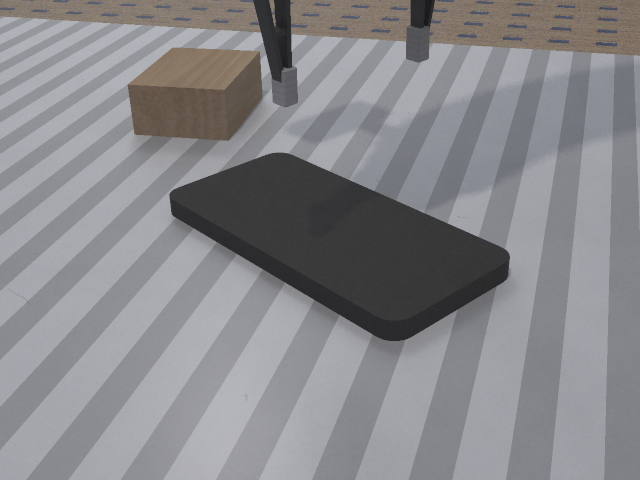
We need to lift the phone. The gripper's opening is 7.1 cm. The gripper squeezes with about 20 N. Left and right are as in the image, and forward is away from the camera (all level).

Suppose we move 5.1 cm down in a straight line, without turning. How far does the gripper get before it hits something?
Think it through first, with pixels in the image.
Path of the gripper's tip: [355, 79] to [355, 187]
Height above the table: 8.1 cm to 3.0 cm
Nothing is in the way.
Answer: All the way
